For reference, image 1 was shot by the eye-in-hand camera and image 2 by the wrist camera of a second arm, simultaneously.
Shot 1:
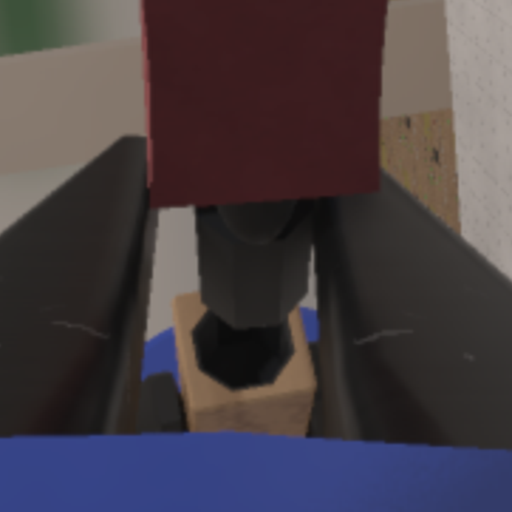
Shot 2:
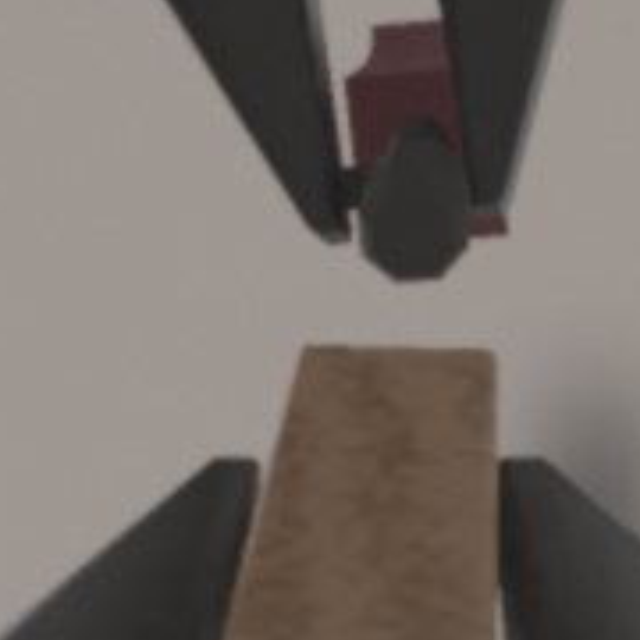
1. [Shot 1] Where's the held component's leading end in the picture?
[252, 291]

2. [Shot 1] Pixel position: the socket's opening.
[243, 341]

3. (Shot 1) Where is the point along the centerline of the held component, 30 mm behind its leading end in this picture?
[253, 80]

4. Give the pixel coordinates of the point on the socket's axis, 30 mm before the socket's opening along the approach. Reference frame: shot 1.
[247, 221]

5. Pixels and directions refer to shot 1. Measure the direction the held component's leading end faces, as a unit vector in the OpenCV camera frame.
[0.04, 0.58, 0.81]

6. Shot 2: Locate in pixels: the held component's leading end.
[411, 237]

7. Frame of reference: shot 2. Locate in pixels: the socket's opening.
[397, 434]

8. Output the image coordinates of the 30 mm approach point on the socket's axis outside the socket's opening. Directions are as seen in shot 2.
[417, 264]

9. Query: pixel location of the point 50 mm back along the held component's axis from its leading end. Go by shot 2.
[435, 114]

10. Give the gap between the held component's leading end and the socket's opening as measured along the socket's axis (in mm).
25 mm

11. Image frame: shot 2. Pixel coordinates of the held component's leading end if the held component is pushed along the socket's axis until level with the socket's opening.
[392, 376]

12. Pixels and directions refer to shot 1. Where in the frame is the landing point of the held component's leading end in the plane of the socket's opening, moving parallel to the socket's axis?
[247, 381]

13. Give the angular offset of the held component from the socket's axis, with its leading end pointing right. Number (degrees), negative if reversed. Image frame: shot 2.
-0.9

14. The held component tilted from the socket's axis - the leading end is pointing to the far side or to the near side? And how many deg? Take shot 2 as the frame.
Near side, 5.4 degrees

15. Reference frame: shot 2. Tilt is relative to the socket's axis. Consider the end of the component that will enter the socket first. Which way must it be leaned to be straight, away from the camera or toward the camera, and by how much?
Away from the camera, 5.4°

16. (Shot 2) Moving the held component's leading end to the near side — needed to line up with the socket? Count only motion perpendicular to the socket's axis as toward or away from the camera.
No

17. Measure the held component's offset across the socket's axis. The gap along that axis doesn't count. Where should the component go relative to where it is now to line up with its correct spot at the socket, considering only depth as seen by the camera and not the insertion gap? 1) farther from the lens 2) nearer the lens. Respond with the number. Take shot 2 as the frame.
1
